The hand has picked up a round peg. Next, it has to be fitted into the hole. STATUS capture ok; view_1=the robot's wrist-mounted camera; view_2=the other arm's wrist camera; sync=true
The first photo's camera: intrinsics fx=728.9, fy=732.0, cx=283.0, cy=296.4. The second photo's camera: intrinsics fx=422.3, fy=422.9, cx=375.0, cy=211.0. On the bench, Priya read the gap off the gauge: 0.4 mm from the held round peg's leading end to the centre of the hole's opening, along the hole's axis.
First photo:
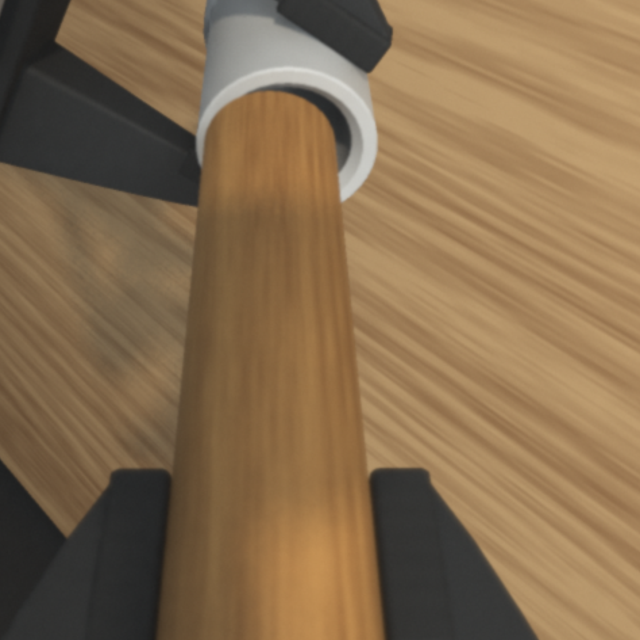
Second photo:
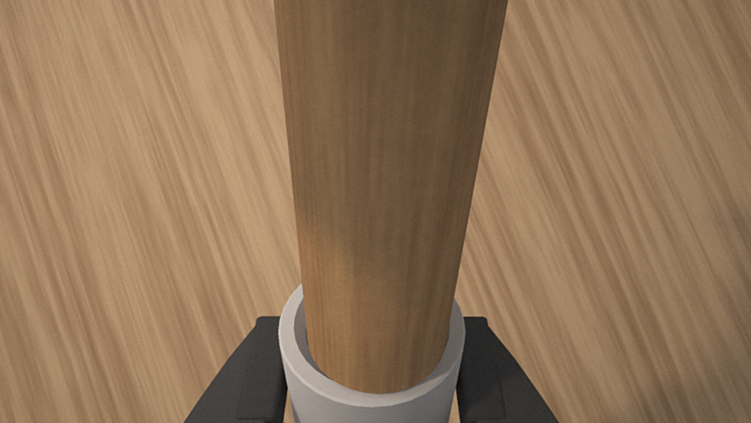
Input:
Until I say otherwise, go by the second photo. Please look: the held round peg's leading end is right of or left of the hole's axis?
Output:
right

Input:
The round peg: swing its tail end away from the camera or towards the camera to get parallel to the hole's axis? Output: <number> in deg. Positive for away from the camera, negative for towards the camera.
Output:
-1

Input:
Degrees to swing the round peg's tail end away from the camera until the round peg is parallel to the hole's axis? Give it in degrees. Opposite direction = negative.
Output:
-1

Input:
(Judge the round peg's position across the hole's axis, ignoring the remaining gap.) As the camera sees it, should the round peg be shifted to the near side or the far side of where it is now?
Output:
the far side
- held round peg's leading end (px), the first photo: (269, 148)
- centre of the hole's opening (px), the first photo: (287, 151)
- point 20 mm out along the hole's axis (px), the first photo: (288, 220)
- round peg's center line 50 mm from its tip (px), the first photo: (270, 360)
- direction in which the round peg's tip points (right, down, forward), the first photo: [-0.01, -0.75, 0.66]
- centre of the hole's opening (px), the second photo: (372, 317)
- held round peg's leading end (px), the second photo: (376, 330)
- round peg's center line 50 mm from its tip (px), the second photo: (388, 41)
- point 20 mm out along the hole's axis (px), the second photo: (372, 234)
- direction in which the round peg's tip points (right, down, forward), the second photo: [-0.02, 0.83, 0.56]
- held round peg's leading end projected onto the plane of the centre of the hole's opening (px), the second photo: (376, 332)
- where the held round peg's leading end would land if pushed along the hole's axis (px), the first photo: (269, 146)
